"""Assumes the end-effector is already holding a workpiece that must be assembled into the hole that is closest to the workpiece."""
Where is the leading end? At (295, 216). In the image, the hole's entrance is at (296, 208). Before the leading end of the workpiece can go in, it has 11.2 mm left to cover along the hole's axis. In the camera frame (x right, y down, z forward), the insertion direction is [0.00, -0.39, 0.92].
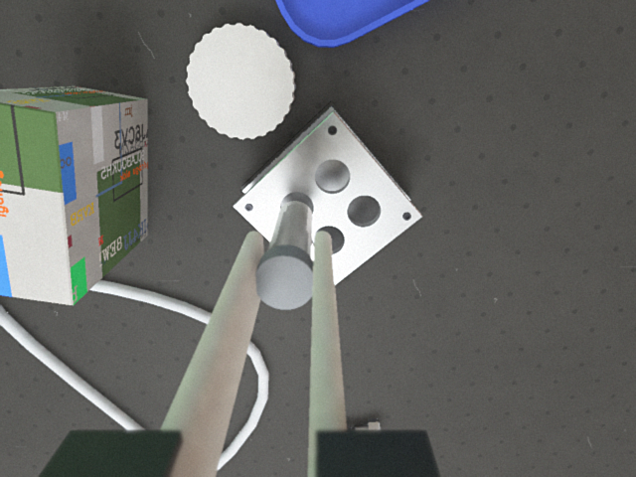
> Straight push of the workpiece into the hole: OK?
Yes. It's lined up and straight, so slide it straight in.
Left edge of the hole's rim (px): (279, 205)
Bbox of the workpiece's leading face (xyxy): [279, 201, 311, 231]
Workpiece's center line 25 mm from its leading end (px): (291, 239)
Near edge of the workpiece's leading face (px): (297, 202)
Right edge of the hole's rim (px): (313, 211)
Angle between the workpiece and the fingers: 0°
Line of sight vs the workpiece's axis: 20°
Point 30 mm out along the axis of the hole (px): (293, 232)
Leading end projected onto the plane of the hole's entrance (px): (296, 208)
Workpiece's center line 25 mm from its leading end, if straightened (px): (291, 239)
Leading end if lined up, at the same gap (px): (295, 216)
